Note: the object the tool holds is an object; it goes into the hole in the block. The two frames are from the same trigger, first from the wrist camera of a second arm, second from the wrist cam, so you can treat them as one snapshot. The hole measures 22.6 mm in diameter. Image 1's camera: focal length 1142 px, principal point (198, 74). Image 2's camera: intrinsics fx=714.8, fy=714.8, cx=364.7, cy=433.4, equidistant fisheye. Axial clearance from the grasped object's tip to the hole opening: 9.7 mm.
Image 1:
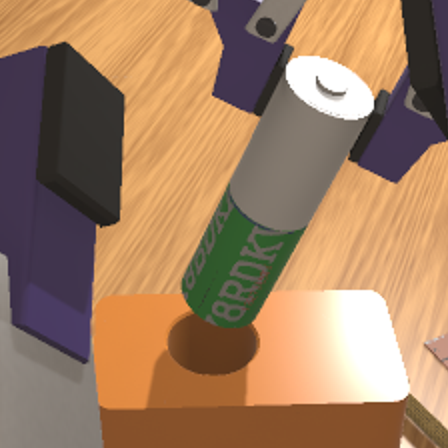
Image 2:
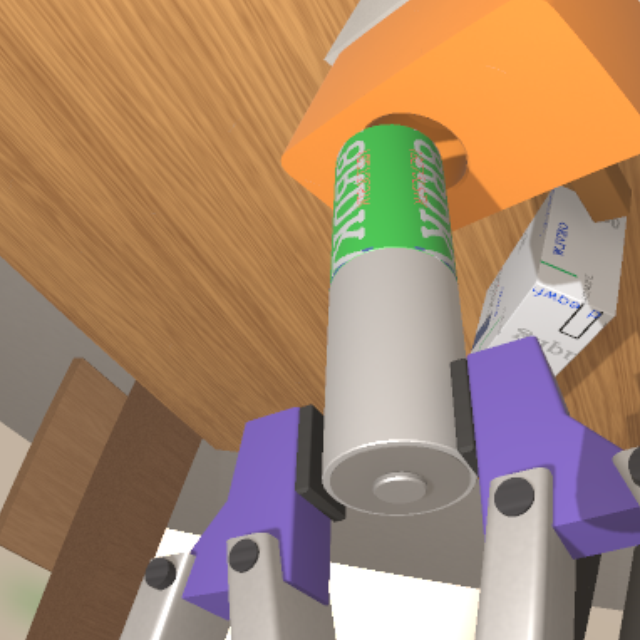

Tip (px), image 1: (220, 295)
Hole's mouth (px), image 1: (212, 340)
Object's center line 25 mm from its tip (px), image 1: (255, 227)
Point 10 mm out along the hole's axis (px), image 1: (213, 310)
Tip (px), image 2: (389, 167)
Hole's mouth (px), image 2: (413, 157)
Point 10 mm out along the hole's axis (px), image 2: (401, 189)
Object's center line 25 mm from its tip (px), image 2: (392, 252)
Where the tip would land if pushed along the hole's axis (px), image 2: (401, 136)
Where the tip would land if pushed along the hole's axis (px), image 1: (218, 324)
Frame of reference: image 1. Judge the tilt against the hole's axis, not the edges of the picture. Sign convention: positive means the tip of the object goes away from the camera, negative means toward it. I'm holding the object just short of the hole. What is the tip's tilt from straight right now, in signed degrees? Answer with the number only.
4.9
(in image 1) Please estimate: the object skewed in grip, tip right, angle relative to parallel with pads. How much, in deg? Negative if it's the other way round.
0.0
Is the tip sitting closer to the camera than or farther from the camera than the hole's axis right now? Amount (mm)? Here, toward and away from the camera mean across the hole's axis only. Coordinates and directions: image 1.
5.7 mm farther
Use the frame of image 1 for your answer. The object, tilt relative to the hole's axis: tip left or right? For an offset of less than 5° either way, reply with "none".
Left
